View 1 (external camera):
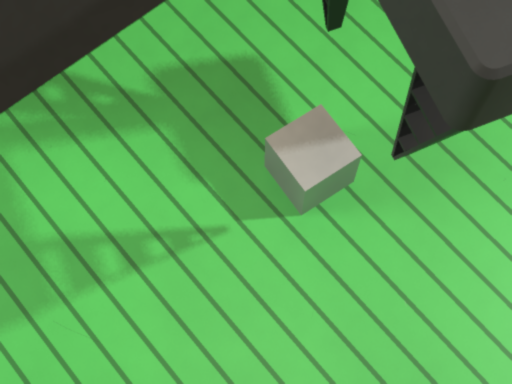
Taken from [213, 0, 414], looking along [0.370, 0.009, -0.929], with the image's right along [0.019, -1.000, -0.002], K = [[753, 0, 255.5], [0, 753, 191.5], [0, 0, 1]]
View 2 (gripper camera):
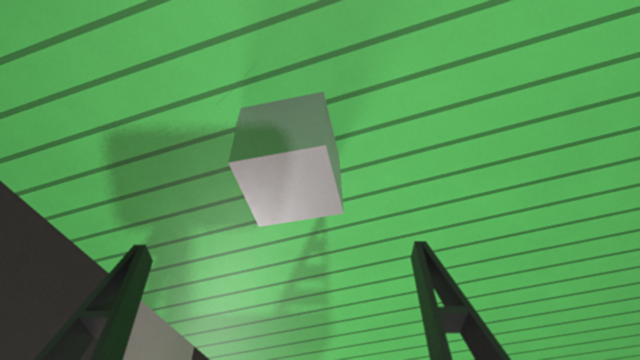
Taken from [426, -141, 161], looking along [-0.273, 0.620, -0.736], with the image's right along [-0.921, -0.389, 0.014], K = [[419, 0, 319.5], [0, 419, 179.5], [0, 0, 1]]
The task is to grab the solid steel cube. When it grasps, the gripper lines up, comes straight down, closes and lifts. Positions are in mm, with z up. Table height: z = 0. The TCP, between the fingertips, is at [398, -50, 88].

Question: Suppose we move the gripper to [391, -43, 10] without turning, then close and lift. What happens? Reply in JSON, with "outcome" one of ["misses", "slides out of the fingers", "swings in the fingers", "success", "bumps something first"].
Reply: {"outcome": "success"}
